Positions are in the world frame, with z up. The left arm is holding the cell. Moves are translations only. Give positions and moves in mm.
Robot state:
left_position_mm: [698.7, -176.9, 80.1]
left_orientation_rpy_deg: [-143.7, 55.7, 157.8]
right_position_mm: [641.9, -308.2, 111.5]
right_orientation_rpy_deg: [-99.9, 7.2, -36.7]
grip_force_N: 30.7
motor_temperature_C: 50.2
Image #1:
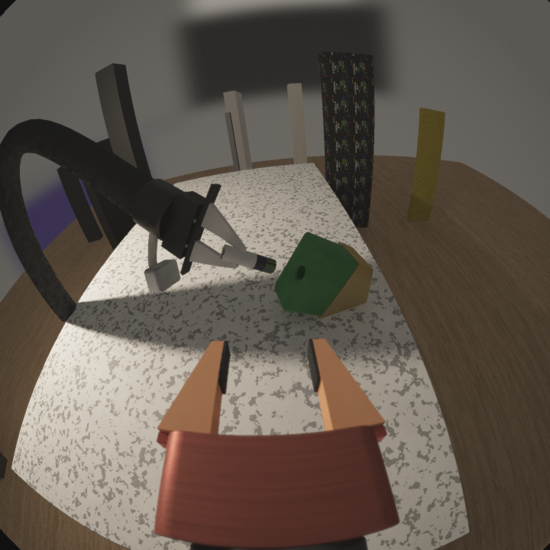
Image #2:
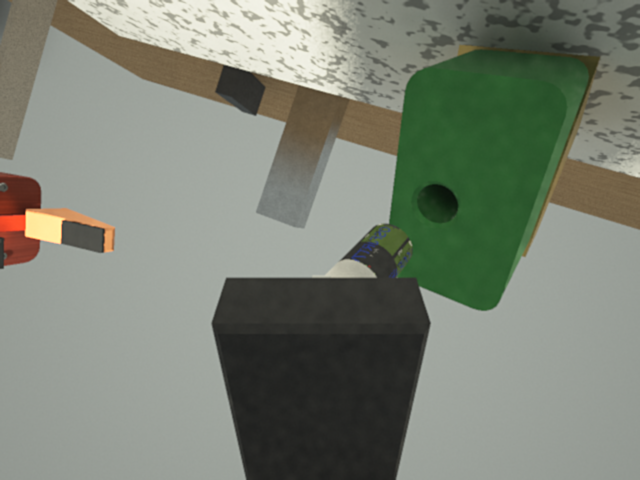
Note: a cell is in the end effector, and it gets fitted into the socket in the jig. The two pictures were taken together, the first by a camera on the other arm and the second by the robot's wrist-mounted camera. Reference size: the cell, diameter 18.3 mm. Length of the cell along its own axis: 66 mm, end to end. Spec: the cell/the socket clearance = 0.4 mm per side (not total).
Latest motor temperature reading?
50.2 C
